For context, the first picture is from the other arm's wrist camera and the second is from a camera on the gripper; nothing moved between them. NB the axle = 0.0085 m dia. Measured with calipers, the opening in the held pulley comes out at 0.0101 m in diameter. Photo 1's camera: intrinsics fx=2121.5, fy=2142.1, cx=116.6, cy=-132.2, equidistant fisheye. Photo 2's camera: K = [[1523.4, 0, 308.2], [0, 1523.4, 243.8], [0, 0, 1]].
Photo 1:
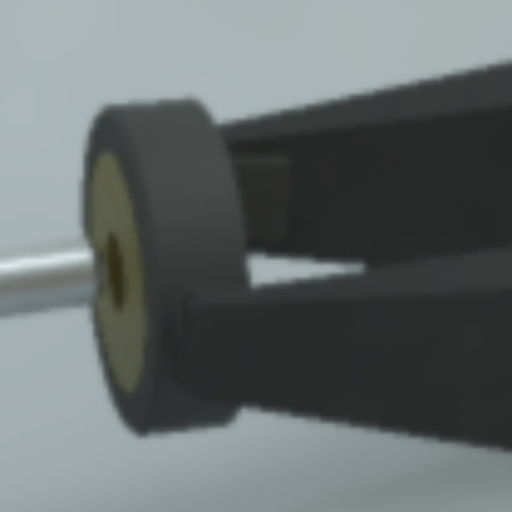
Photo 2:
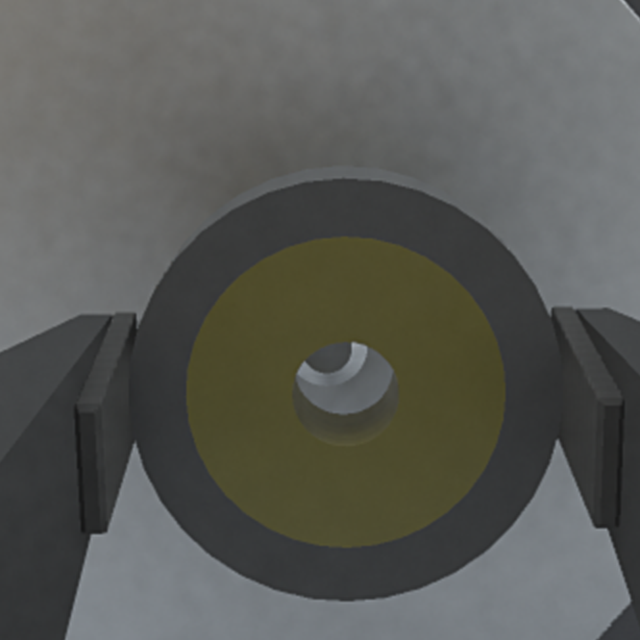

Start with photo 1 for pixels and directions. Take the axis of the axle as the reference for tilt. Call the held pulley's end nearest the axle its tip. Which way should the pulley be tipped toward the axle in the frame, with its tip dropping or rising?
dropping

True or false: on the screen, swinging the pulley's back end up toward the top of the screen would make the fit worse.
False

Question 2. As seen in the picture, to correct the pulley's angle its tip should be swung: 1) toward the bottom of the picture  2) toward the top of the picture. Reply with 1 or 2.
1

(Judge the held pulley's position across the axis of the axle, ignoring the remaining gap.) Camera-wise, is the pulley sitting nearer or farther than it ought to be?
farther

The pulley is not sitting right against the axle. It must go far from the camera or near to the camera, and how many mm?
Near to the camera, by 2.1 mm.
